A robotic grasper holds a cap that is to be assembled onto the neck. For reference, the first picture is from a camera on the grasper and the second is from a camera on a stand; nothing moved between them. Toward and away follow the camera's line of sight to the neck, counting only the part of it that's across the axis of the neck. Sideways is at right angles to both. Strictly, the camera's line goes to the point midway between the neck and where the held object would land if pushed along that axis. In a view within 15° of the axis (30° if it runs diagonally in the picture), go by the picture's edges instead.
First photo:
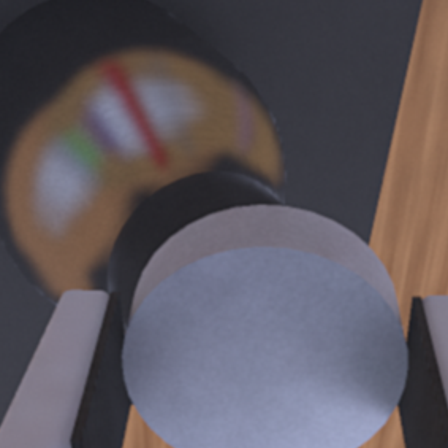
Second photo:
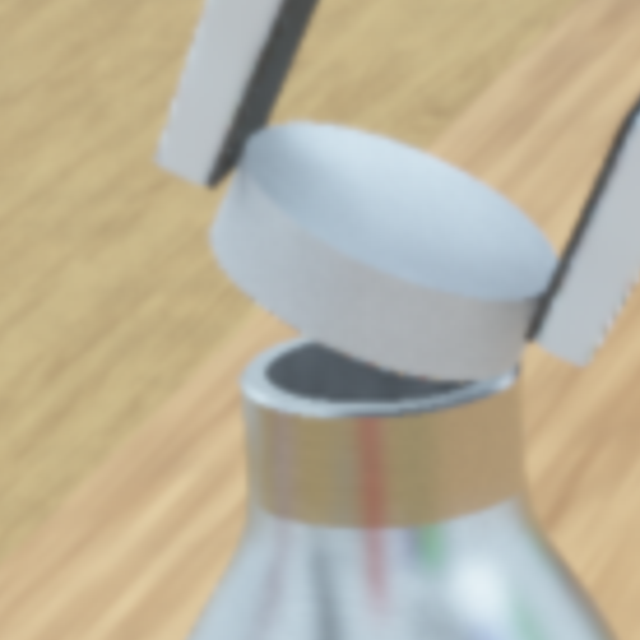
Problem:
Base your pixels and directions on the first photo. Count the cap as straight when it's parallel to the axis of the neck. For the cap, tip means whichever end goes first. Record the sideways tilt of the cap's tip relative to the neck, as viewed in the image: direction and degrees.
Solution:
Right, 21°

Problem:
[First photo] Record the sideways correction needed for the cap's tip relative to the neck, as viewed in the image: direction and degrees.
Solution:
Left, 21°

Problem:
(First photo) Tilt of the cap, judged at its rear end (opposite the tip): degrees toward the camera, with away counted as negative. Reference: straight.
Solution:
14°

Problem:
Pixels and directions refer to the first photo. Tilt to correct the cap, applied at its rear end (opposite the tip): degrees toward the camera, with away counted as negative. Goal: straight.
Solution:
-14°

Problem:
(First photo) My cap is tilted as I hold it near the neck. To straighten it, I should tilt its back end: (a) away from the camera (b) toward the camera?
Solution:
a

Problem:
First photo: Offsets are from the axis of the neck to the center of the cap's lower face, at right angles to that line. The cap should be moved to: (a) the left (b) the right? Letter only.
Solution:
a

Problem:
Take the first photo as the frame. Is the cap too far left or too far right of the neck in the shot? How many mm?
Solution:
Right, 1.9 mm

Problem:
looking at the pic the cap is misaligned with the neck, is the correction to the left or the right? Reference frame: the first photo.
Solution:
to the left

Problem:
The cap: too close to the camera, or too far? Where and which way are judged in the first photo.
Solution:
Too close
